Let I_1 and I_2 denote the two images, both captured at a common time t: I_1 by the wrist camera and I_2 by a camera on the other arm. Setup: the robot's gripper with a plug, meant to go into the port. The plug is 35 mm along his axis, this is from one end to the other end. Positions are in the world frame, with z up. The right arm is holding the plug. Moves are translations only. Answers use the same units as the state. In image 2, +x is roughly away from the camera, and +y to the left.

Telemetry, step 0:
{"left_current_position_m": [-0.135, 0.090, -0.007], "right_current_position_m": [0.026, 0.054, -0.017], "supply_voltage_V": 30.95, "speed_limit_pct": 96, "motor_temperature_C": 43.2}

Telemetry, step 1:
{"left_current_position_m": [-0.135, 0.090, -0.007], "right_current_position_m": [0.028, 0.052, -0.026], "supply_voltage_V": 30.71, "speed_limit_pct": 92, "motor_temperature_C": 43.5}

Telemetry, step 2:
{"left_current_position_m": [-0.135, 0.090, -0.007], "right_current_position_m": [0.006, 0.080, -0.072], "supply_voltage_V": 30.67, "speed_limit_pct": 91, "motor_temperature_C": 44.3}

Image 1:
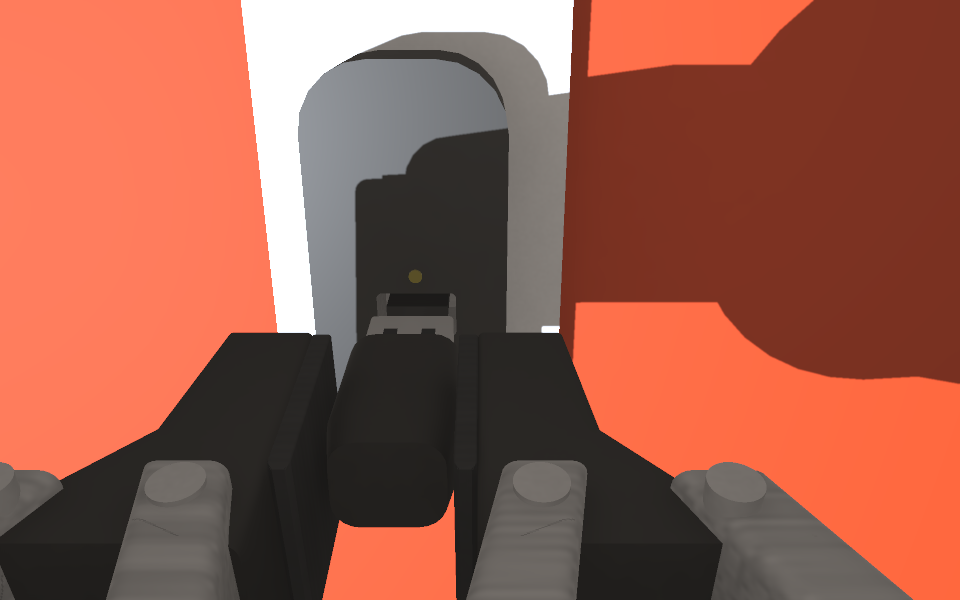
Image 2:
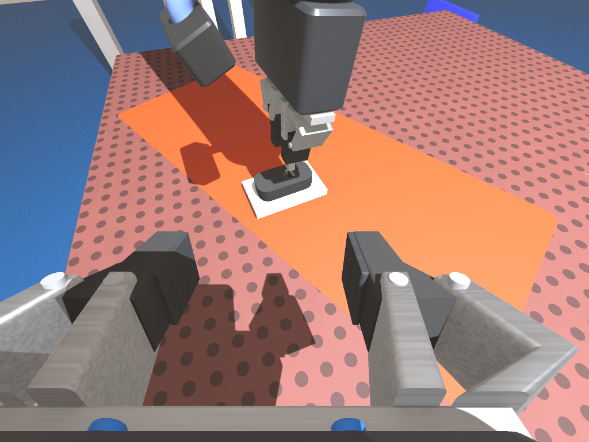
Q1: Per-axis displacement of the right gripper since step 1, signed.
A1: [-0.022, 0.028, -0.046]
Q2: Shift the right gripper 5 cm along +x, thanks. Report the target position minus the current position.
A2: [0.050, 0.000, 0.000]
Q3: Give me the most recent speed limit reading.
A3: 91%
